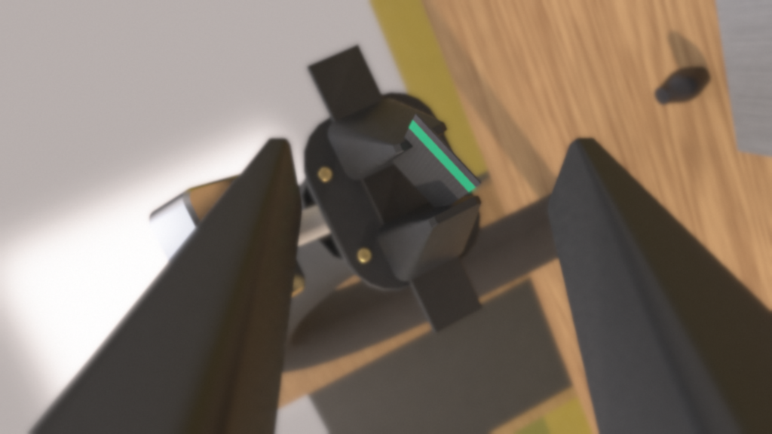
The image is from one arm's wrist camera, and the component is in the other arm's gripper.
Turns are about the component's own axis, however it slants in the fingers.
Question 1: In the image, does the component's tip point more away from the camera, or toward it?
toward

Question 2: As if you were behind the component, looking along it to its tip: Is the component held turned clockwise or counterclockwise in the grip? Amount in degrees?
clockwise, 16°

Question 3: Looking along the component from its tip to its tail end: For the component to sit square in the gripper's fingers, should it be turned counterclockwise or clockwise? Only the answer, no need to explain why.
clockwise

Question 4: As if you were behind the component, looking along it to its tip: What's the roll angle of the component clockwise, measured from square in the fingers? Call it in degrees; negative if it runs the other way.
16
